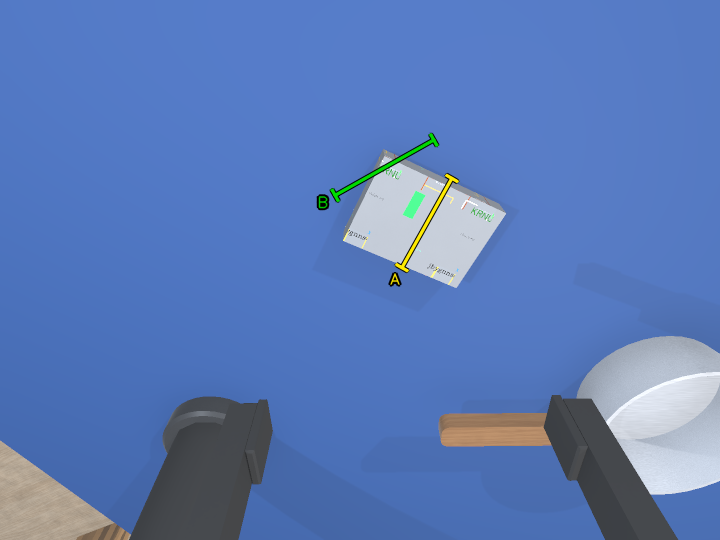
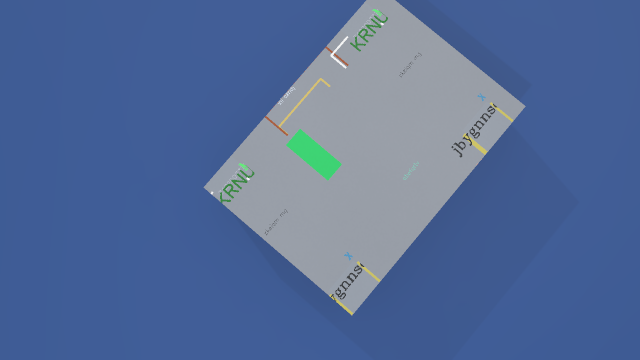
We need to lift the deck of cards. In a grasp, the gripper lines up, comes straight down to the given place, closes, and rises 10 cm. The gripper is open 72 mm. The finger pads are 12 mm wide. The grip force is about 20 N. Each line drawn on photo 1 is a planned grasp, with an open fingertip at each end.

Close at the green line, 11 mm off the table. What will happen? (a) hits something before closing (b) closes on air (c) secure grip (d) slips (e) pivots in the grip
d
